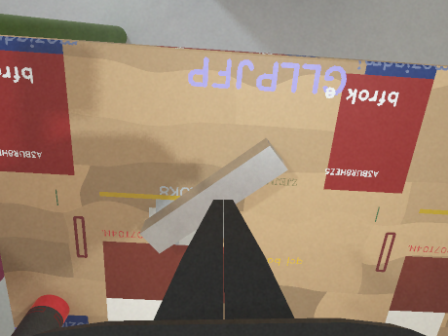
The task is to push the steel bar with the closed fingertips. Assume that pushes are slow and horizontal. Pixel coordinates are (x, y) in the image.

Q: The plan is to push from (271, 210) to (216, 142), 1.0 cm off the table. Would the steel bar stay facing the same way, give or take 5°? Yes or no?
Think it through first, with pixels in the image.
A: In the image, it goes mostly up.
The center of mass is at (211, 196).
The push's line passes right of the center of mass.
Pushing up, right of the center of mass, turns it counterclockwise.
Answer: No
